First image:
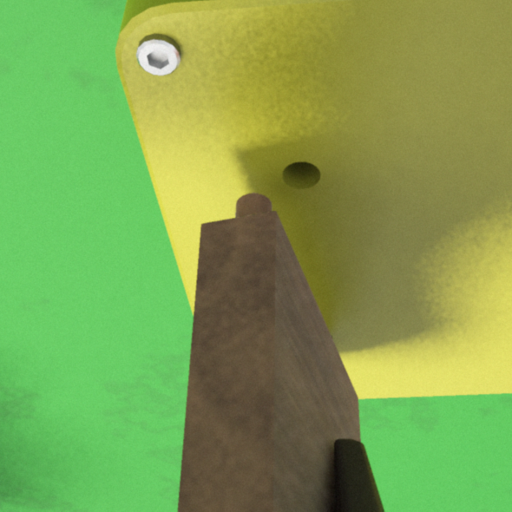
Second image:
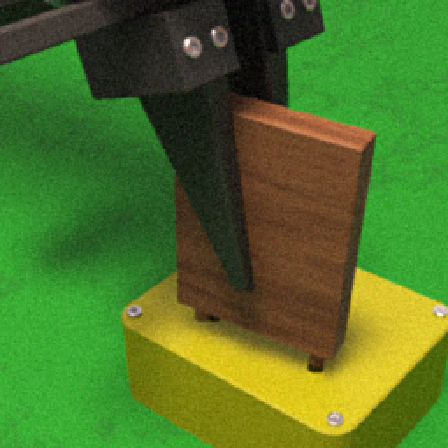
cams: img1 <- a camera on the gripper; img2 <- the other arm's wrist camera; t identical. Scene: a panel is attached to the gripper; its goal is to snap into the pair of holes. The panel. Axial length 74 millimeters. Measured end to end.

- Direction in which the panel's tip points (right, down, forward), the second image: [-0.02, 0.73, 0.68]
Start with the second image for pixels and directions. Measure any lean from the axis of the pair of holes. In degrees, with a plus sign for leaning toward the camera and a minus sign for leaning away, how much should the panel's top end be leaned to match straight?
-1.8°
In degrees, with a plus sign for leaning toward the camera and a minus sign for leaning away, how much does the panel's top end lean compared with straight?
+1.8°
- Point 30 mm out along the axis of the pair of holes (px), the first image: (314, 455)
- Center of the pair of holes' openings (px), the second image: (263, 341)
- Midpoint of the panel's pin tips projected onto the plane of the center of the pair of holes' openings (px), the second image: (258, 346)
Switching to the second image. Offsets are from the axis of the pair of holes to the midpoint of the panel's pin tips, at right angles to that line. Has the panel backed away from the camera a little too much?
No
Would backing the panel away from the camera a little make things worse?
No
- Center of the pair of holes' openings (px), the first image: (310, 267)
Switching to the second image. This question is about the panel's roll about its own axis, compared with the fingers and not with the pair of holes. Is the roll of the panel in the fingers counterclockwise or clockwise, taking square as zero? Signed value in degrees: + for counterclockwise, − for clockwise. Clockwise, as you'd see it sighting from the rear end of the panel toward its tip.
+15.1
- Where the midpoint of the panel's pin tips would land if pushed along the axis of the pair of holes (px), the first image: (292, 269)
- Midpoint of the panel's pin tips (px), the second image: (258, 339)
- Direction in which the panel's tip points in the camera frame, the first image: [0.00, -0.80, 0.59]
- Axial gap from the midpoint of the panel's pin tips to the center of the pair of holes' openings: 2.6 mm
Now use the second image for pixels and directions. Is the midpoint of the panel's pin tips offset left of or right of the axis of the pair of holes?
Left
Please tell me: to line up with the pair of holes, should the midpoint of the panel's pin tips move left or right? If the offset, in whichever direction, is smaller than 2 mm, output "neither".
neither
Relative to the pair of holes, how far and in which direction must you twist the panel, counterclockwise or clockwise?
Twist it 10.2° clockwise.
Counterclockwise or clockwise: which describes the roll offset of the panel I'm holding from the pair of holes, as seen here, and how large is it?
Counterclockwise, 10.2°.
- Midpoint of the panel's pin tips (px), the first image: (292, 283)
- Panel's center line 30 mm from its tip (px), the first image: (293, 481)
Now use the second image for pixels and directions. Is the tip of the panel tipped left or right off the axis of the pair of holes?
Left
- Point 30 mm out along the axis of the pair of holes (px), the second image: (263, 259)
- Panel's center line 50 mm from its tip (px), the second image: (266, 197)
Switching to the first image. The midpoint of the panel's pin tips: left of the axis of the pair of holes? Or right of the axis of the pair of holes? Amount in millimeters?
Left, 2.7 mm
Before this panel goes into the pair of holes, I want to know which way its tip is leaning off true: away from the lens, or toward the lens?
Toward the lens
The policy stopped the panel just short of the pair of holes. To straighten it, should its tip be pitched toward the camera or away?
Its tip should be pitched away from the camera.
